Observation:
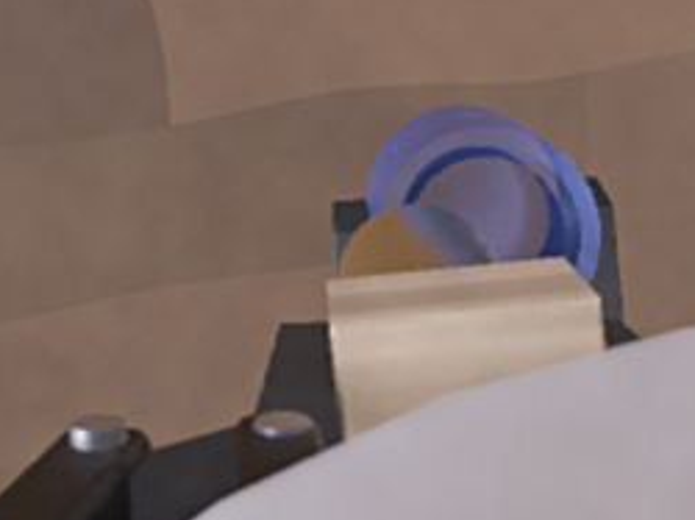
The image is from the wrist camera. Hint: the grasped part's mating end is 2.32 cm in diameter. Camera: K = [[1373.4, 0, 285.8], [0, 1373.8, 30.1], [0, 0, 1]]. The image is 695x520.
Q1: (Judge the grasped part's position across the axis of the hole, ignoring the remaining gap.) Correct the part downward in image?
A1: No
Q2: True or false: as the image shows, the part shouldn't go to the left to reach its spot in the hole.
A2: True
